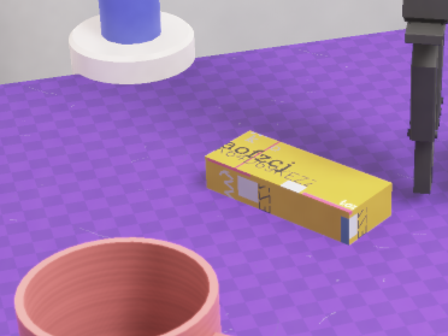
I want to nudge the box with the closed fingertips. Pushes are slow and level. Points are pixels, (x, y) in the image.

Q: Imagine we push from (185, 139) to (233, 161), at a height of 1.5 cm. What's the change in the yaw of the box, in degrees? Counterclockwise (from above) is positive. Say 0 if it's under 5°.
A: 0
